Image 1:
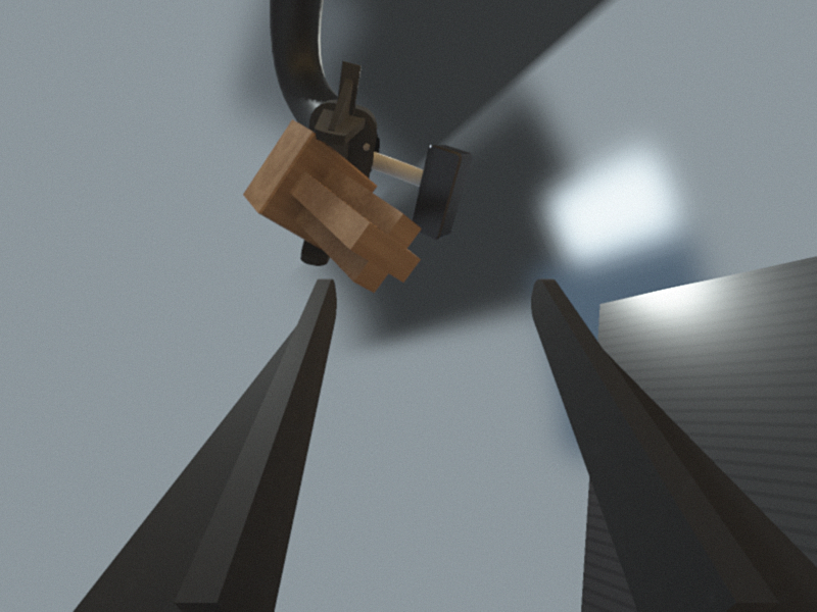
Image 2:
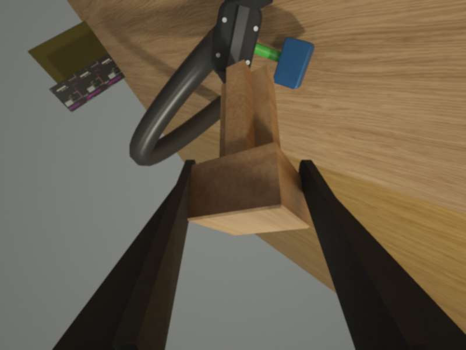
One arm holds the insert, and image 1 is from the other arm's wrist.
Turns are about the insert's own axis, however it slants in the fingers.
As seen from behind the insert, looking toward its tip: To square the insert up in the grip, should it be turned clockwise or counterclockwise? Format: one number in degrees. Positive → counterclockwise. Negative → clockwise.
-30
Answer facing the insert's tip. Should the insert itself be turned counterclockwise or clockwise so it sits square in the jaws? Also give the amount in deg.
30° counterclockwise
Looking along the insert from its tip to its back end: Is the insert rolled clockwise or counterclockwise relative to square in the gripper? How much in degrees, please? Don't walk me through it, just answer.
30° clockwise
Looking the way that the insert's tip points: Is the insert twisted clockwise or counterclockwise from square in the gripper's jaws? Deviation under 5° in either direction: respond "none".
Counterclockwise
